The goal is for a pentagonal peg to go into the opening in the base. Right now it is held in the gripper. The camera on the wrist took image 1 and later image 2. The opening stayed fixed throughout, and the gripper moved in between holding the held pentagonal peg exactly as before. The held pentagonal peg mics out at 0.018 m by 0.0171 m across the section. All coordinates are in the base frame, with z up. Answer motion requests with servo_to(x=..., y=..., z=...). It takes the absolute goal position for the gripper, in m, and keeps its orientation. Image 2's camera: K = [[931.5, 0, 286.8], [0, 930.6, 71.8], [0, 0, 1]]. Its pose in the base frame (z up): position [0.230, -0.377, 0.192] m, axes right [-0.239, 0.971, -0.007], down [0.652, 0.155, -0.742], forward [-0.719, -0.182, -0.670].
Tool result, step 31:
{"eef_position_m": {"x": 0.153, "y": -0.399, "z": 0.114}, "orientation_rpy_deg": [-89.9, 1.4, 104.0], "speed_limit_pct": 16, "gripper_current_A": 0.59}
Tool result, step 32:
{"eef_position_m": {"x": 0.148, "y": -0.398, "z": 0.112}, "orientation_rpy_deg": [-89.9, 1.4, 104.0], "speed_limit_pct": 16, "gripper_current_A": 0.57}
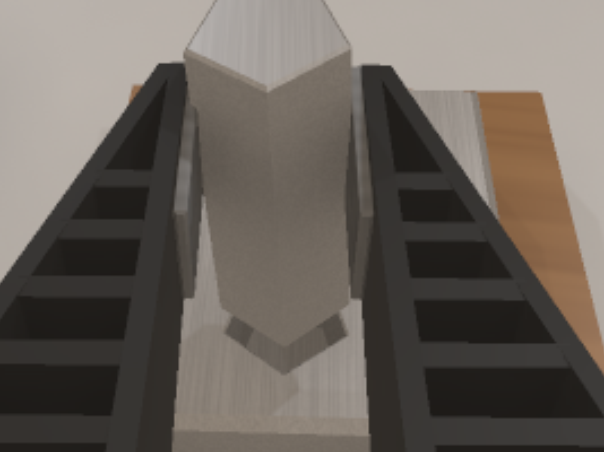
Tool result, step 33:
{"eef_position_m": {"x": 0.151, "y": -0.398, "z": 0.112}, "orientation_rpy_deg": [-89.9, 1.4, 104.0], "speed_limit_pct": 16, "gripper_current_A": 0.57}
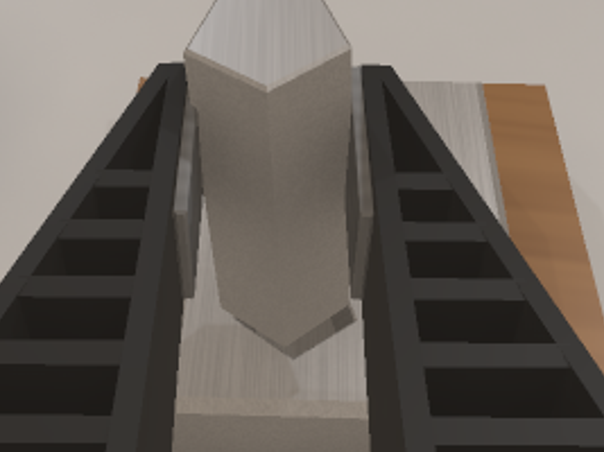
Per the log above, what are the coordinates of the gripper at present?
{"x": 0.151, "y": -0.398, "z": 0.112}
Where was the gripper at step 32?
{"x": 0.148, "y": -0.398, "z": 0.112}
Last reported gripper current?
0.57 A
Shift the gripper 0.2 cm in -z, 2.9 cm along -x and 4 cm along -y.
servo_to(x=0.122, y=-0.438, z=0.110)
